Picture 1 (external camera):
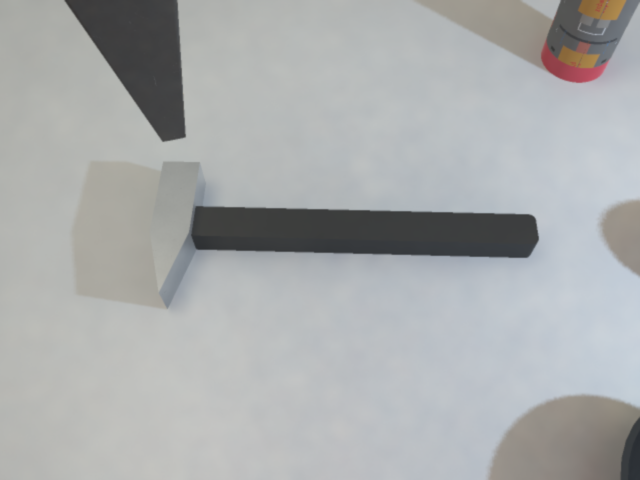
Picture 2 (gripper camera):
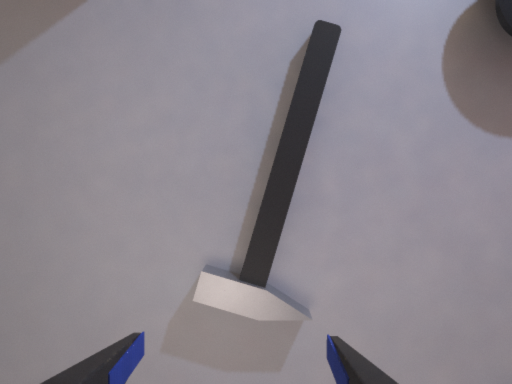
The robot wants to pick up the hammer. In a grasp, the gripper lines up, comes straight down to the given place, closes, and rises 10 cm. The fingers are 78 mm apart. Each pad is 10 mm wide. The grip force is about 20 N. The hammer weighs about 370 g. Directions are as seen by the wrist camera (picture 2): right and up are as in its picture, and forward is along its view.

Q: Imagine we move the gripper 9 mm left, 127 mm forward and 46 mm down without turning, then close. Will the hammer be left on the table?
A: Yes

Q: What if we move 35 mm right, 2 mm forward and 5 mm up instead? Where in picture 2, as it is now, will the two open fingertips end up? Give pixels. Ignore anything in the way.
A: (227, 328) and (406, 331)

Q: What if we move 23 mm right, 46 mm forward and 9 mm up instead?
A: (211, 291) and (350, 293)

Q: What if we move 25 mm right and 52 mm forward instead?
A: (216, 303) and (350, 306)

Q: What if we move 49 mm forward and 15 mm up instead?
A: (172, 280) and (308, 282)

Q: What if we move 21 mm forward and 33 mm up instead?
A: (158, 256) and (317, 258)

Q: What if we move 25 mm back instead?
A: (122, 373) and (340, 377)

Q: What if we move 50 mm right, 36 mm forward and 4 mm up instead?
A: (260, 305) and (407, 307)
